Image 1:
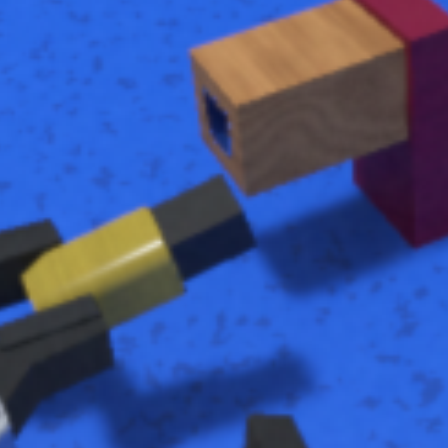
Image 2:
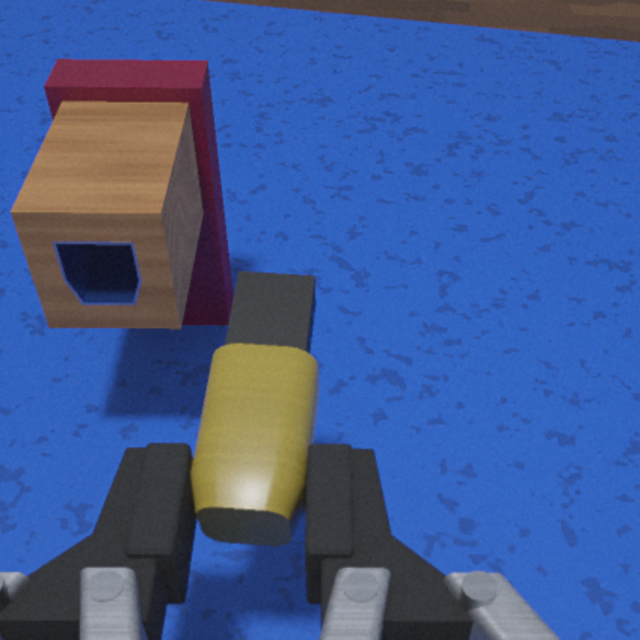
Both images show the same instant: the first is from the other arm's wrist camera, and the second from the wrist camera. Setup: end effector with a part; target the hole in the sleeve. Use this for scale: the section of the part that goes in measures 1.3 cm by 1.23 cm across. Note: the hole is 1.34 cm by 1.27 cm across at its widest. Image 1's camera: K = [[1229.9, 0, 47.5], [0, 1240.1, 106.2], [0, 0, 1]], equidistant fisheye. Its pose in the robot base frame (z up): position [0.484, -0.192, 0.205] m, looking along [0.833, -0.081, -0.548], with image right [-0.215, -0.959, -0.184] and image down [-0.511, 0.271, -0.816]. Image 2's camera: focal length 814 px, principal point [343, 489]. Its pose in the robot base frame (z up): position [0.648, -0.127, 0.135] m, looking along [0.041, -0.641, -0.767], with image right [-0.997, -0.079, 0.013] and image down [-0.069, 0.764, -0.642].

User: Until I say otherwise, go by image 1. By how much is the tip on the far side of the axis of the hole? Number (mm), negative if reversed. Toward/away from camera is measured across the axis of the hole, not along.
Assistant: -27.2

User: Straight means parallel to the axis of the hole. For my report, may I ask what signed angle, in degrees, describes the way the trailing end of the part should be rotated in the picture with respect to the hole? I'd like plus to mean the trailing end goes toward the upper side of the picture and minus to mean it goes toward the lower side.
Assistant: +6°

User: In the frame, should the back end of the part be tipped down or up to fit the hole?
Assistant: up

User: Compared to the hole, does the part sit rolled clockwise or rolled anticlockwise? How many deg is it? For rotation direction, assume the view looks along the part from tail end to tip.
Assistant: 0°

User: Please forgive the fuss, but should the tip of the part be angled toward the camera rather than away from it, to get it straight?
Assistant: No

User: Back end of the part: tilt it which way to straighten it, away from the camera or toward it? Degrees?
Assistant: Toward the camera, 11°

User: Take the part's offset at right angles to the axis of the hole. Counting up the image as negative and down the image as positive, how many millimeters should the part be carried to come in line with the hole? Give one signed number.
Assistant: -19.3 mm

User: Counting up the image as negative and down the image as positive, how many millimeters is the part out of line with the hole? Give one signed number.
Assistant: +19.3 mm
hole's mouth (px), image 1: [217, 123]
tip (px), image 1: [241, 212]
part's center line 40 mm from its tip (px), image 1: [61, 299]
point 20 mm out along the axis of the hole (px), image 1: [135, 152]
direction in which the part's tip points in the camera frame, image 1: [0.90, -0.43, -0.03]
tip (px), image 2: [279, 296]
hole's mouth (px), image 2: [101, 274]
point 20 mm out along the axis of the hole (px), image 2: [79, 344]
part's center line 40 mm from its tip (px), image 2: [249, 497]
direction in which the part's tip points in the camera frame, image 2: [0.08, -0.88, 0.47]
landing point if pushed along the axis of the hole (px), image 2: [281, 265]
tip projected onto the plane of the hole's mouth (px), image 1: [282, 197]

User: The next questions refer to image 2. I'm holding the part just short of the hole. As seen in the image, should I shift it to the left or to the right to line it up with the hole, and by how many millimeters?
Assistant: To the left, 31.3 mm

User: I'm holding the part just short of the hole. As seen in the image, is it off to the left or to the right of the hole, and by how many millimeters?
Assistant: To the right, 31.3 mm

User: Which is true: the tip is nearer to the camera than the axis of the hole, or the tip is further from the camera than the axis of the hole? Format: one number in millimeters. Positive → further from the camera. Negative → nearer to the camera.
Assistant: -11.5

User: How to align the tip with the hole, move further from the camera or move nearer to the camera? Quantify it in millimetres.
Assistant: further, 11.5 mm
